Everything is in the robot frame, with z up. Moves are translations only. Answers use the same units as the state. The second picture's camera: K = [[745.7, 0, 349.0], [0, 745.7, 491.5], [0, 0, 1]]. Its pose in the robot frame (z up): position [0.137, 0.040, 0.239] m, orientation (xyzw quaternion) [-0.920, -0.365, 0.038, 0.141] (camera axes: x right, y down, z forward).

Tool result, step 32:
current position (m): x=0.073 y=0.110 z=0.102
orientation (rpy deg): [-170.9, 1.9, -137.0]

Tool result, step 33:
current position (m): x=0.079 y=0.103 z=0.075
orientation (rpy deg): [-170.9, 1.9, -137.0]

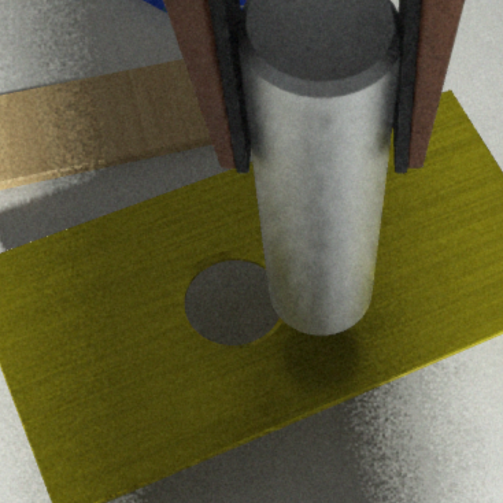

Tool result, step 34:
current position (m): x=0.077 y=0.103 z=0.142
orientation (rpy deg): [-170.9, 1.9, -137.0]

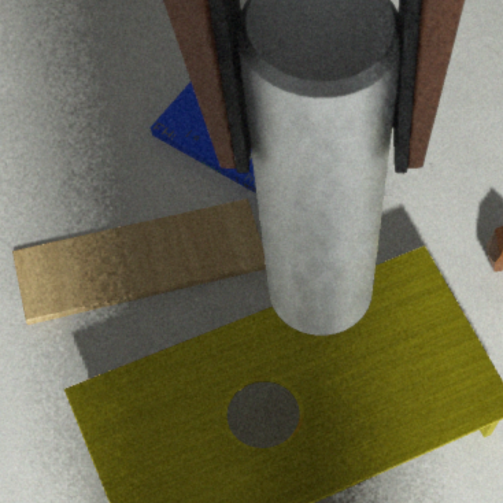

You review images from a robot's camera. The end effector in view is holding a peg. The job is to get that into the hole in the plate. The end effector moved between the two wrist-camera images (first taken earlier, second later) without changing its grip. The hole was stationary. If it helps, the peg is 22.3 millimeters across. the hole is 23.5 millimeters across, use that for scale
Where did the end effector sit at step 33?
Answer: x=0.079 y=0.103 z=0.075

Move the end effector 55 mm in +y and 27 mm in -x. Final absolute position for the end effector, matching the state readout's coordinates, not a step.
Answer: x=0.050 y=0.158 z=0.142
